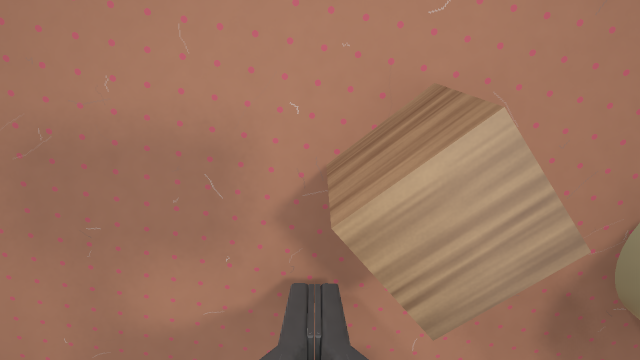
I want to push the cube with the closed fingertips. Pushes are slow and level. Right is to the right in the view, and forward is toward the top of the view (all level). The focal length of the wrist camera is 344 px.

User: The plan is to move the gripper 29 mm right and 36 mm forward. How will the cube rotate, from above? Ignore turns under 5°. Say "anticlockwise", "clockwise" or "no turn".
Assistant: anticlockwise

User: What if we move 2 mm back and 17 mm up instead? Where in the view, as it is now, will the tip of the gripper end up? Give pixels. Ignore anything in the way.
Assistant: (314, 354)

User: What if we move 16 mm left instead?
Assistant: (268, 310)

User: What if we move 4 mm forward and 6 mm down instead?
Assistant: (314, 290)

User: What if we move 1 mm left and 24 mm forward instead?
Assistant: (311, 253)
